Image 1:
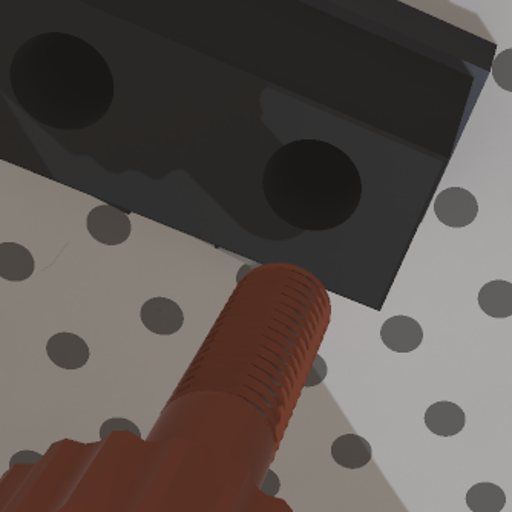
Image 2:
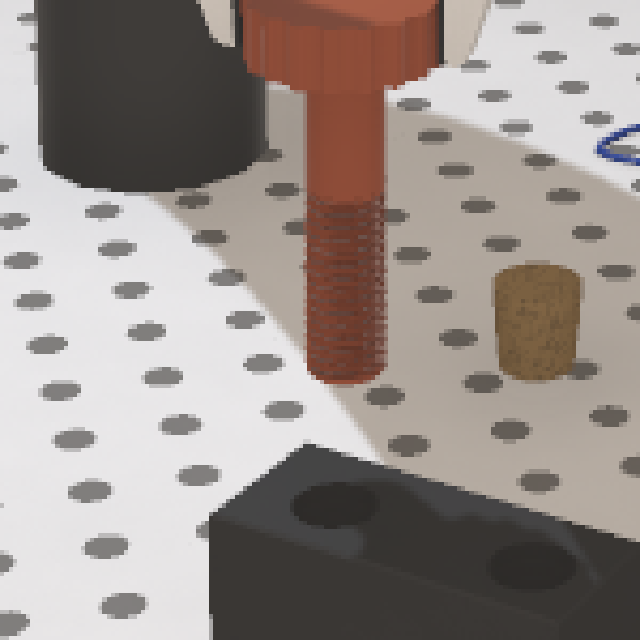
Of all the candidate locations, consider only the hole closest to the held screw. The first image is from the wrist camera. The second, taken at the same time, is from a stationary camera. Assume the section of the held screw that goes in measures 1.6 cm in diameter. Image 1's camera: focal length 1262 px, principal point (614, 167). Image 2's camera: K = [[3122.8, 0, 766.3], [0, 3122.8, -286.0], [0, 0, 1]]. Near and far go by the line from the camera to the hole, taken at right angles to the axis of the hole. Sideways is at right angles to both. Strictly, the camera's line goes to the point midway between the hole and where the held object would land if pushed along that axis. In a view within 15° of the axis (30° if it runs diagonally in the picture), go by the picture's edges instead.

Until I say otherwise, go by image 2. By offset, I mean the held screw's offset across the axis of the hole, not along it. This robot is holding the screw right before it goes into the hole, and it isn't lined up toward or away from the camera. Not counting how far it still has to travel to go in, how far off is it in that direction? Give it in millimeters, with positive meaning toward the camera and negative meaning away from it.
-10.6 mm
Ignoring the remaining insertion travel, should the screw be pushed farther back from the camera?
No.
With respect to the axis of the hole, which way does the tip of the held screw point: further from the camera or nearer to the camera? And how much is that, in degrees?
0 degrees
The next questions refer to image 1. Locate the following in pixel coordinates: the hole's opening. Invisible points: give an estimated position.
(312, 185)
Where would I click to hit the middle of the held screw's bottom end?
(283, 305)
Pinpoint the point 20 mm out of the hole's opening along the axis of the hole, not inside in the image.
(285, 232)
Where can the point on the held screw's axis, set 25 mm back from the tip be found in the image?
(241, 387)
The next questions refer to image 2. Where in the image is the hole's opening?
(335, 505)
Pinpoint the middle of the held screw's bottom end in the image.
(346, 367)
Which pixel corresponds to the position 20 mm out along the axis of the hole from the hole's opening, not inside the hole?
(335, 412)
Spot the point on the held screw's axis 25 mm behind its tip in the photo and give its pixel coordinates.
(345, 250)
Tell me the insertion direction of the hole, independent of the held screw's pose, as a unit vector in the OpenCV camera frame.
[-0.03, 0.96, 0.27]
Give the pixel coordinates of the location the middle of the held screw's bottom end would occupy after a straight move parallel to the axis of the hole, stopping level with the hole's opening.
(346, 477)
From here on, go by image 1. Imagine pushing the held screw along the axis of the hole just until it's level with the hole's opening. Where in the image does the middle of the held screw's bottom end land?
(314, 242)
